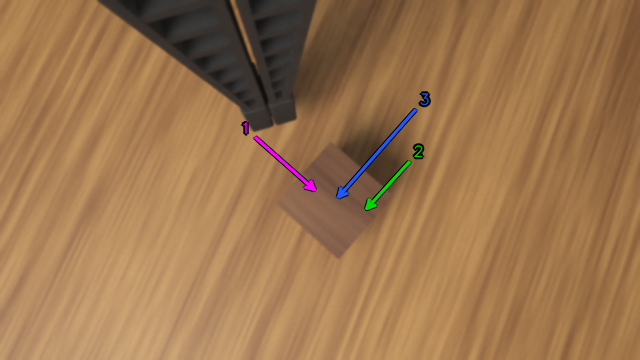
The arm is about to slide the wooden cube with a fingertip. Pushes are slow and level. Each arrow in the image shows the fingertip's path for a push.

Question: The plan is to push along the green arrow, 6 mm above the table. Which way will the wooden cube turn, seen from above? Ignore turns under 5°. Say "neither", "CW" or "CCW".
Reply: CW
